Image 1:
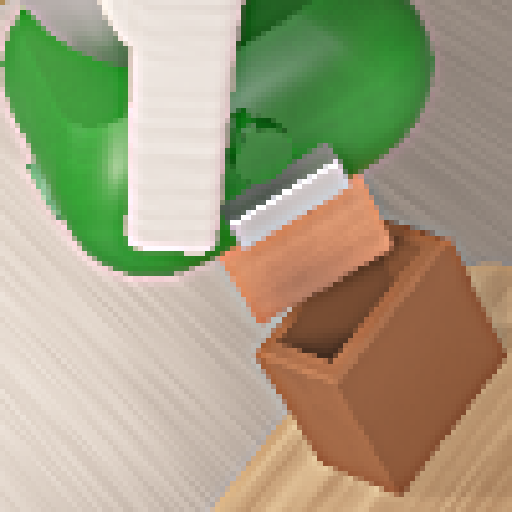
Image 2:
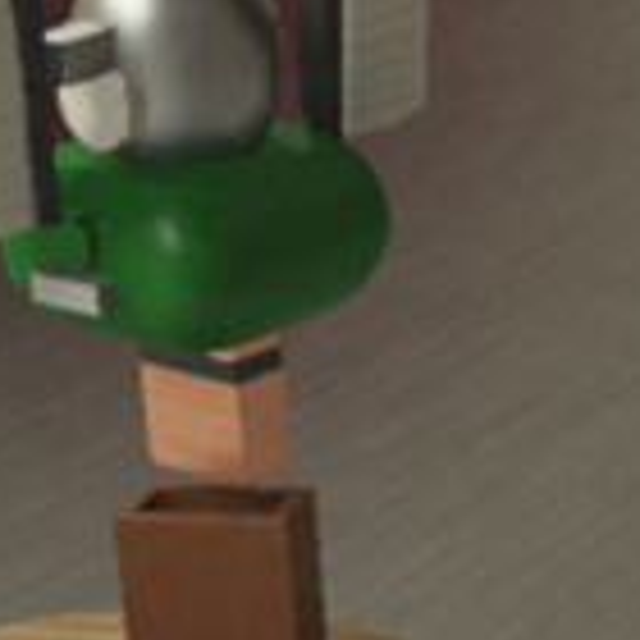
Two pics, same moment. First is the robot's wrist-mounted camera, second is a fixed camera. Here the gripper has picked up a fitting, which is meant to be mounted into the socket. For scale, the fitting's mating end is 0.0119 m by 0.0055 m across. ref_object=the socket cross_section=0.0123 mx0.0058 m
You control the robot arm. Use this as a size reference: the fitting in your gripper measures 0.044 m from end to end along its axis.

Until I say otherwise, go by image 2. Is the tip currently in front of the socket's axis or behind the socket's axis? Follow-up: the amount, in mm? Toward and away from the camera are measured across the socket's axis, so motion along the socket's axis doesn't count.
behind, 2.5 mm
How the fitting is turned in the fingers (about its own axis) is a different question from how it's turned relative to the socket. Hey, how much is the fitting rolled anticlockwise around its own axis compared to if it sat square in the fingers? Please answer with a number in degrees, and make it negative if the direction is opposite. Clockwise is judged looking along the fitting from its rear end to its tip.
24.8
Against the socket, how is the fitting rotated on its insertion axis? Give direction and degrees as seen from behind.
Clockwise 29.7°
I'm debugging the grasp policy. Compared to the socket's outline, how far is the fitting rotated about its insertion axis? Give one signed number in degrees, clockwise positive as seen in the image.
29.7°
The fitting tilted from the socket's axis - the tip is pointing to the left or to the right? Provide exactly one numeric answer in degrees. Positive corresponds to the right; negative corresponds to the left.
0.9
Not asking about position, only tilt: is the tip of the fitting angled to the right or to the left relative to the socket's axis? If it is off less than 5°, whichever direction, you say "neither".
neither
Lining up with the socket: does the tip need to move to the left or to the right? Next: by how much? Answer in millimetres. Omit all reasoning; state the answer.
left, 0.9 mm
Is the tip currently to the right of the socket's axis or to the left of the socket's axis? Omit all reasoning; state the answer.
right
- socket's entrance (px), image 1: (350, 293)
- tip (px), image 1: (314, 266)
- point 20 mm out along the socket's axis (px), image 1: (250, 110)
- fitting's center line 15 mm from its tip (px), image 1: (242, 133)
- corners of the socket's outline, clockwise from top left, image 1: (367, 228), (423, 245), (331, 362), (276, 342)
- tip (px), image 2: (221, 466)
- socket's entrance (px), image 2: (214, 501)
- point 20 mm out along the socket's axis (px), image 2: (193, 274)
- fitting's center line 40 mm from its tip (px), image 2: (172, 5)
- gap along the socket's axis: 2.2 mm
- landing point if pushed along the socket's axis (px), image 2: (224, 490)
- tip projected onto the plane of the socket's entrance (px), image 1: (325, 285)
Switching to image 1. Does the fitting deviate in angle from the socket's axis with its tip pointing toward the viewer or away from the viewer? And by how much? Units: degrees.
away, 1.5°
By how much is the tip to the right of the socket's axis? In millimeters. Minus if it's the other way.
-1.4
